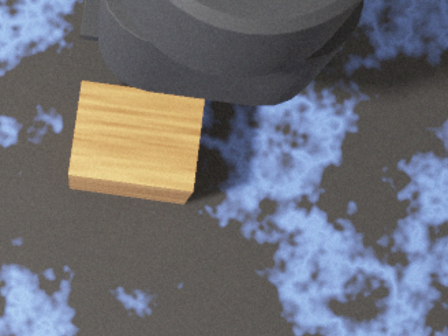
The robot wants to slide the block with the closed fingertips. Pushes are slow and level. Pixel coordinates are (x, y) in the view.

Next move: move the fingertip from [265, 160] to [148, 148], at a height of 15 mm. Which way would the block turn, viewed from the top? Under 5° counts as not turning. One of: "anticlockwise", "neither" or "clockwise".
neither
